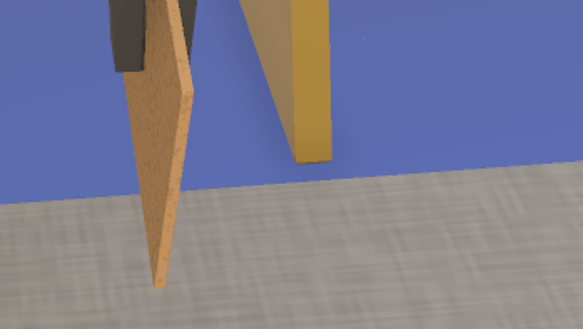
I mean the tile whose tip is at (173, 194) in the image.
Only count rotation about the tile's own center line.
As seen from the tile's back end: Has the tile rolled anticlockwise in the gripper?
Yes
